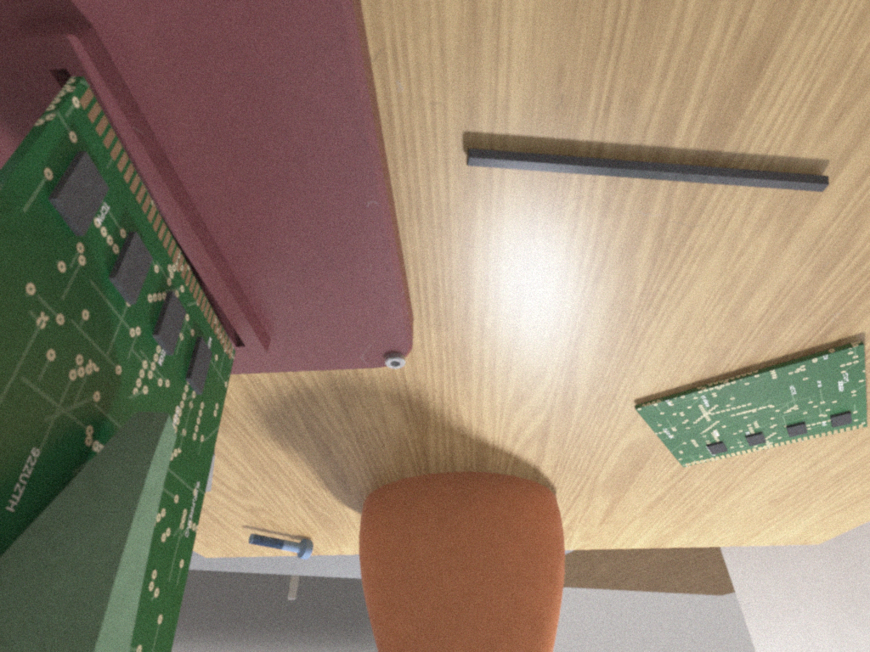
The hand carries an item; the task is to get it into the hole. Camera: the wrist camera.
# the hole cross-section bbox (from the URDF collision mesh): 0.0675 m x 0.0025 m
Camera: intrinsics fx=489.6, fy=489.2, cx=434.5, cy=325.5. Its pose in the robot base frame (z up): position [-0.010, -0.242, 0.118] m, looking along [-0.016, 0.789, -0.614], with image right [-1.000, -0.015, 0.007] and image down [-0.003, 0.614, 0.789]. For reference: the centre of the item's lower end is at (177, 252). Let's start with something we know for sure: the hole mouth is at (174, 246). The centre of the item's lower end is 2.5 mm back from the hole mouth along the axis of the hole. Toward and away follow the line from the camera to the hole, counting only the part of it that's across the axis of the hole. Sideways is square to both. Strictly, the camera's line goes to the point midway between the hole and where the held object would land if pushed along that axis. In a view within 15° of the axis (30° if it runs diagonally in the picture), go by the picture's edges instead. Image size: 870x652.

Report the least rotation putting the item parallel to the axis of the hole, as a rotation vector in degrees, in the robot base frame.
[1, 3, 0]

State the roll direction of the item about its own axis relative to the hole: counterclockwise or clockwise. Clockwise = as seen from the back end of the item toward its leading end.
Clockwise

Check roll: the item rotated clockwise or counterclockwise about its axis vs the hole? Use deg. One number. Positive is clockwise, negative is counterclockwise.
5

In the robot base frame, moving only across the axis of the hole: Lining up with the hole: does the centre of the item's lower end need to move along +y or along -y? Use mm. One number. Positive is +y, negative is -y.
1

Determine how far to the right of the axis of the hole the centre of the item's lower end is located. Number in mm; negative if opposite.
1

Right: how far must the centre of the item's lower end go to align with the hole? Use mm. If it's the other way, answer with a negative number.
-1

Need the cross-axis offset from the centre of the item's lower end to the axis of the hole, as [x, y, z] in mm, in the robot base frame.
[1.6, 0.9, 0.0]

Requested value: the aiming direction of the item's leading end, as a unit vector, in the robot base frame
[0.06, -0.02, -1.00]

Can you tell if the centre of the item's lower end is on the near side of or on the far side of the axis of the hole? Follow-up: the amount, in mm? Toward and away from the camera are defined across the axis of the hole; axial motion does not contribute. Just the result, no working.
Near side, 2 mm

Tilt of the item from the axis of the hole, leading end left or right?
Left

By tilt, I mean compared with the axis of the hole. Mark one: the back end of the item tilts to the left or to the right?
right

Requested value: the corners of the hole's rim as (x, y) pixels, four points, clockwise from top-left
(50, 72), (68, 71), (245, 345), (235, 346)

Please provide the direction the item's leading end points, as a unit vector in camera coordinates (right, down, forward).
[-0.07, -0.80, 0.60]

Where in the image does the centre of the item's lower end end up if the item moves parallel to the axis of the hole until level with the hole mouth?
(181, 243)

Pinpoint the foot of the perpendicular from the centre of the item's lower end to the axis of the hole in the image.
(170, 255)
